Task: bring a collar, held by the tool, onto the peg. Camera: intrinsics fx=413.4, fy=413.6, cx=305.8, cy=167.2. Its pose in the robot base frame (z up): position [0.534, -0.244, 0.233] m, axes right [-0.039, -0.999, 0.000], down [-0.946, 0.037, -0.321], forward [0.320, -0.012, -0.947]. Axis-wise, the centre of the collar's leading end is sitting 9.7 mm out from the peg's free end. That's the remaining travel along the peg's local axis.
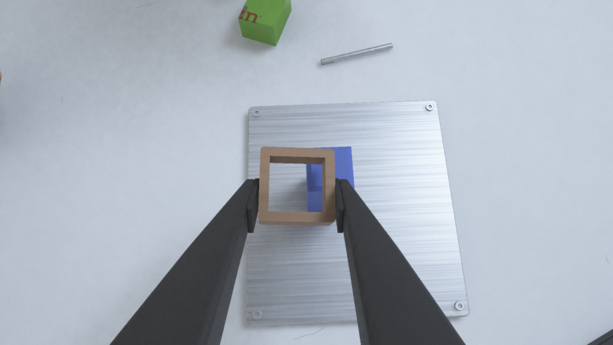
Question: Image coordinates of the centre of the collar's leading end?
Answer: (295, 189)
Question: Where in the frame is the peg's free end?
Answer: (330, 167)
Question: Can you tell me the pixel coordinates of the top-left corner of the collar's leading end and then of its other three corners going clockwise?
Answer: (260, 153), (330, 156), (331, 225), (258, 224)
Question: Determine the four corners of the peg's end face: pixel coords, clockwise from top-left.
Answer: (310, 150), (347, 148), (350, 184), (312, 186)
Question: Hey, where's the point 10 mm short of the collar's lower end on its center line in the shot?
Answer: (297, 183)
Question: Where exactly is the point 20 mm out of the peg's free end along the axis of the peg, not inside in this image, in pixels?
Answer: (332, 151)
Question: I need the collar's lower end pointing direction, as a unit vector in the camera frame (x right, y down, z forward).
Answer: [-0.10, 0.27, 0.96]
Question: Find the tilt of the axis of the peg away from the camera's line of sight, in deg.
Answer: 19.0°
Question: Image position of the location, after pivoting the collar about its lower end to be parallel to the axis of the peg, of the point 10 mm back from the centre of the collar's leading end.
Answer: (295, 182)
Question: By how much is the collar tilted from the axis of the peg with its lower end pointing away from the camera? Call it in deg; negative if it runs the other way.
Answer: 2.4
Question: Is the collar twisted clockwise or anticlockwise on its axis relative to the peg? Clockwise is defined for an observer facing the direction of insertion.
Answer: Clockwise
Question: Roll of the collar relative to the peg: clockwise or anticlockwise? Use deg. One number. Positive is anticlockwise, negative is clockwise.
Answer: -2.2
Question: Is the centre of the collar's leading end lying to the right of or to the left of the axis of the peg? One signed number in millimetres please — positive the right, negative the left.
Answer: -14.6
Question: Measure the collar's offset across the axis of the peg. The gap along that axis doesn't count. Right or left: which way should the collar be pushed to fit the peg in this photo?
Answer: It should be pushed to the right.
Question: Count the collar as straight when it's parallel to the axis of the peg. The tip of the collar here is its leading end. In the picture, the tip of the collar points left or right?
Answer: left
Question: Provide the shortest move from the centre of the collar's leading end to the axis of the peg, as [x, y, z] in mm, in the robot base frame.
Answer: [12.6, -15.9, 0.0]
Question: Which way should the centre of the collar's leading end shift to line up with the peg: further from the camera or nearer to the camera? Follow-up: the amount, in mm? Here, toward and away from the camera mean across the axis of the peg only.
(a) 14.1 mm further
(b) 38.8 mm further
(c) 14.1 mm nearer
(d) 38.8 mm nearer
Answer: a
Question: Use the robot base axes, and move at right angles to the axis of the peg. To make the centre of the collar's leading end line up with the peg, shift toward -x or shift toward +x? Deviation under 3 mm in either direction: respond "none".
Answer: +x
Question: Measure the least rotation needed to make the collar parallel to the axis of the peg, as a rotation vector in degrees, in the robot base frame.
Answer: [-5, 3, 0]
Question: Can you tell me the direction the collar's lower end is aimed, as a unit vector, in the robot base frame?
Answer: [0.05, 0.09, -0.99]
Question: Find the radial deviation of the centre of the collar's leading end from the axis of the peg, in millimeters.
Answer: 20.3 mm
